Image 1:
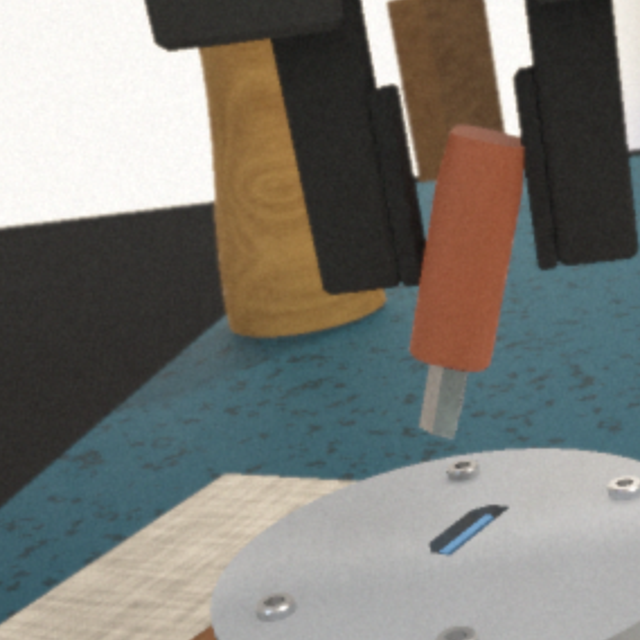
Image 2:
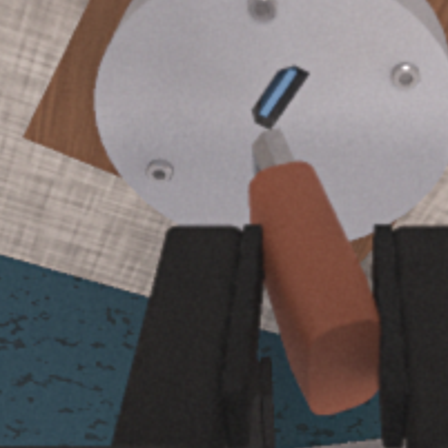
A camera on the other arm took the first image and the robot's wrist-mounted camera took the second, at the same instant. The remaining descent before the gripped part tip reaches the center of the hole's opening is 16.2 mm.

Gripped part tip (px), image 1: [440, 418]
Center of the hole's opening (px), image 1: [465, 528]
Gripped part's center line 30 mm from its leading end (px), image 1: [481, 183]
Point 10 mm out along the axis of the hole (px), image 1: [452, 460]
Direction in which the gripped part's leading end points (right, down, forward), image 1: [-0.20, 0.91, 0.36]
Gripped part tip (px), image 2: [267, 166]
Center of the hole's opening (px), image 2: [277, 96]
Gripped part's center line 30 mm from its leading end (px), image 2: [329, 327]
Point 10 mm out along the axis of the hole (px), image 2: [272, 135]
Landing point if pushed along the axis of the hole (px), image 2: [275, 100]
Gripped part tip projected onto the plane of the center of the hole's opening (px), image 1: [462, 531]
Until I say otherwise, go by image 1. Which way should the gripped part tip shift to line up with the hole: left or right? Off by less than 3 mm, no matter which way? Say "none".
none
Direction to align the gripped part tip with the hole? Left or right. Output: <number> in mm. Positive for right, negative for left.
0.5
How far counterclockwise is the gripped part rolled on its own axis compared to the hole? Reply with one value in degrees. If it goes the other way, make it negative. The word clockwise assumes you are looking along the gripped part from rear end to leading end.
30
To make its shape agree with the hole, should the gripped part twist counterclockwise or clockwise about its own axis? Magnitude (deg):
Clockwise, 30°
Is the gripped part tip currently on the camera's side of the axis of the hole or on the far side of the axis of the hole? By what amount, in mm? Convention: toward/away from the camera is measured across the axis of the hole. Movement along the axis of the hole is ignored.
Camera's side, 0.7 mm
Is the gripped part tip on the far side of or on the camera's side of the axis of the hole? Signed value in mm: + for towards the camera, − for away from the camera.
0.7
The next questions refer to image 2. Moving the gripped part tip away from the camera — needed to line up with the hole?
No
